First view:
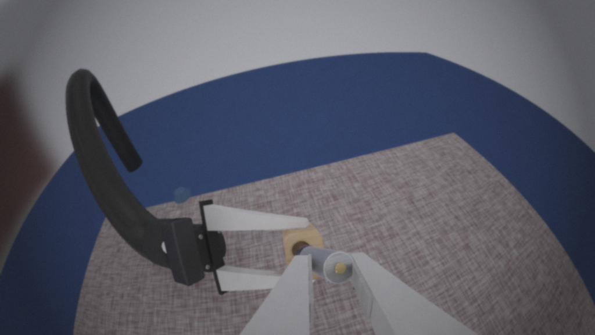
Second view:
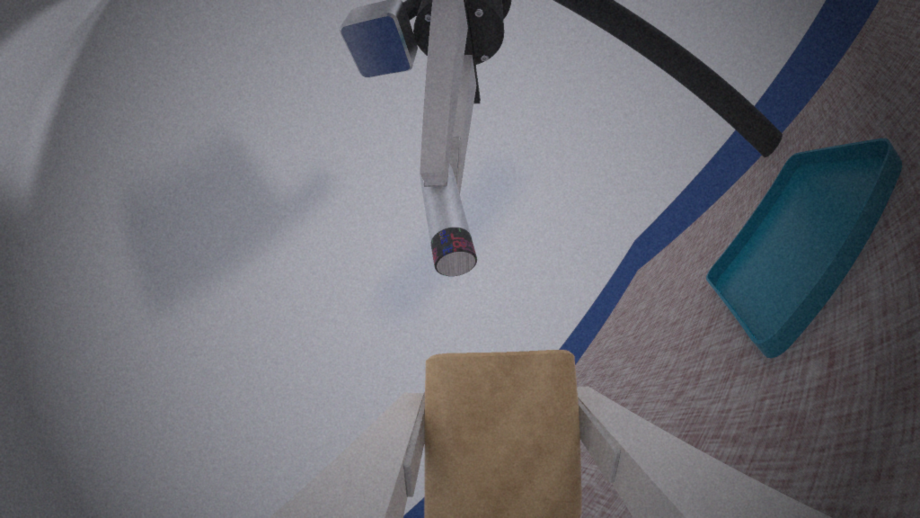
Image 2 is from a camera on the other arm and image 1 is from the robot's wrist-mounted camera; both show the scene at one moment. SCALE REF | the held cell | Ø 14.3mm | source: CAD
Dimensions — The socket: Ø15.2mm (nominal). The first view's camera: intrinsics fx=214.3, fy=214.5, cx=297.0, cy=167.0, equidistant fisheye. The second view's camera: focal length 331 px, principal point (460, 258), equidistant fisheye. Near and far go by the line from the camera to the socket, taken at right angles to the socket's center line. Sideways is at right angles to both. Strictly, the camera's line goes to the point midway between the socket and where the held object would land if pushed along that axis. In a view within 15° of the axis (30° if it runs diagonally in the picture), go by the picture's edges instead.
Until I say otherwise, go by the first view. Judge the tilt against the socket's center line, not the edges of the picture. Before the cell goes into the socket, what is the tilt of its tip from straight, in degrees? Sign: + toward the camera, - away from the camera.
-8°
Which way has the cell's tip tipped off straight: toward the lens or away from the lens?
Away from the lens, by 8°.
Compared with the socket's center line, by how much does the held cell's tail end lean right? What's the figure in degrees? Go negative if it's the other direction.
12
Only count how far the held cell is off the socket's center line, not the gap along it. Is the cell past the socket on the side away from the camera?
No
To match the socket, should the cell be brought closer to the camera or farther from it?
Farther
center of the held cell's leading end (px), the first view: (306, 255)
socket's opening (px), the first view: (301, 250)
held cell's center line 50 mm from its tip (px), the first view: (339, 268)
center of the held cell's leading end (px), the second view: (456, 264)
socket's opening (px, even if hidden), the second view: (477, 360)
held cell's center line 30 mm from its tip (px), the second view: (442, 203)
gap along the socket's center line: 31.4 mm
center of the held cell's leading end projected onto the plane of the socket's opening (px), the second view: (456, 360)
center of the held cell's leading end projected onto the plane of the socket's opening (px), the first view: (300, 243)
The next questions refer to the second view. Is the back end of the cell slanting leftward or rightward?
It slants leftward.
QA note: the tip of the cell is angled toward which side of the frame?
Right
